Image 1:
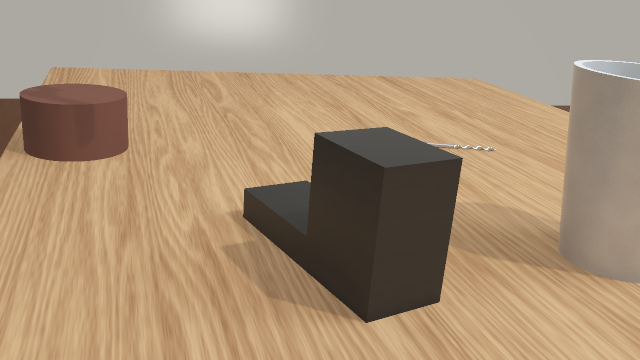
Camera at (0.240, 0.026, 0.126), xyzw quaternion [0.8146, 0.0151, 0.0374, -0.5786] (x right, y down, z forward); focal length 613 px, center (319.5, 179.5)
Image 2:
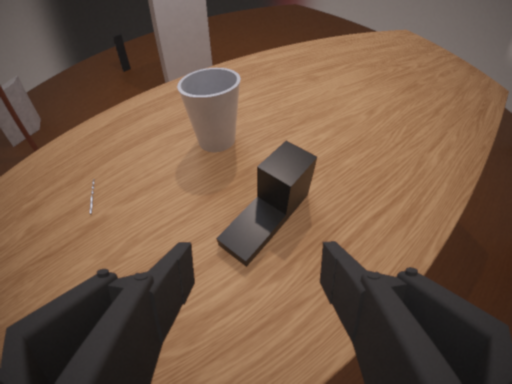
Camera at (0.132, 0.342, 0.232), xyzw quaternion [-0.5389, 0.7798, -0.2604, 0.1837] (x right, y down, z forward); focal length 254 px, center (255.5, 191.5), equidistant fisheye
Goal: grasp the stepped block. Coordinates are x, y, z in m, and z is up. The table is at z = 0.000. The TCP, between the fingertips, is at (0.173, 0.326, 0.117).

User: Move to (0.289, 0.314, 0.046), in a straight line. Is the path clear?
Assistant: No.

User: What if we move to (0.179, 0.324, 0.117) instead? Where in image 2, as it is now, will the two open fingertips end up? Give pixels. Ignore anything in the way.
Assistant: (194, 251) and (319, 250)

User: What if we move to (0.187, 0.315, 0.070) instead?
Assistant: (219, 264) and (311, 263)

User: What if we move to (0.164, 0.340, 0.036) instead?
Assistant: (204, 315) and (286, 316)

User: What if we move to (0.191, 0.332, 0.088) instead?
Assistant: (187, 256) and (288, 257)

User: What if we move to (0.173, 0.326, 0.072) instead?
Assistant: (209, 288) and (305, 287)

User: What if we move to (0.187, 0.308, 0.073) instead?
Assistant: (229, 259) and (320, 258)

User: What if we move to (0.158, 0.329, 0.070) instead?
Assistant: (212, 310) and (311, 309)

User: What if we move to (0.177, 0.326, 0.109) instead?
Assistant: (195, 262) and (314, 261)
